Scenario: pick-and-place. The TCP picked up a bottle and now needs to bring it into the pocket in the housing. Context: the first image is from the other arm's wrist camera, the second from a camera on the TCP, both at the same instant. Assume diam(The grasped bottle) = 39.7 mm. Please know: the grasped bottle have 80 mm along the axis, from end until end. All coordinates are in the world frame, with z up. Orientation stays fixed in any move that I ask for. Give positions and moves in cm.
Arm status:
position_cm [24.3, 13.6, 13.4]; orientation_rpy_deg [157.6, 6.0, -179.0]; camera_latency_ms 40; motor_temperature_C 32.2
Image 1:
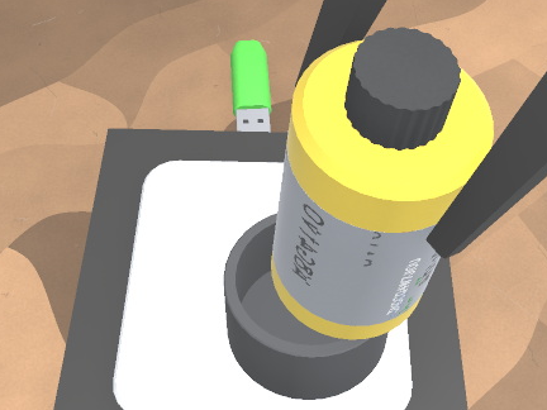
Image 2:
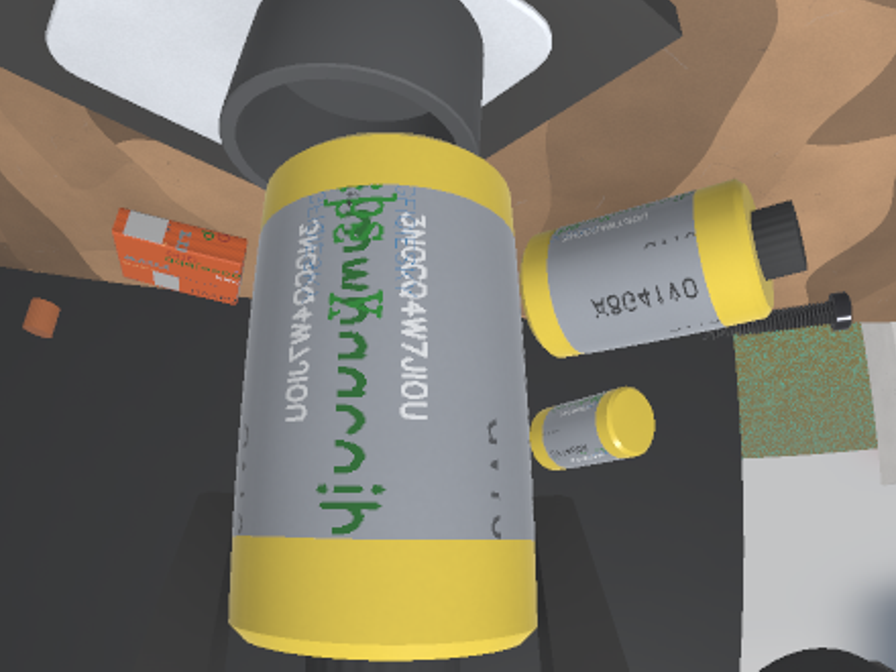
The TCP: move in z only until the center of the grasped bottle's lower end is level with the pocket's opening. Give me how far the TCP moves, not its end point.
[0.0, 0.0, -1.1]
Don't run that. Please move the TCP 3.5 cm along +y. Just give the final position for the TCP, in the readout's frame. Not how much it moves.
[24.3, 17.1, 13.4]
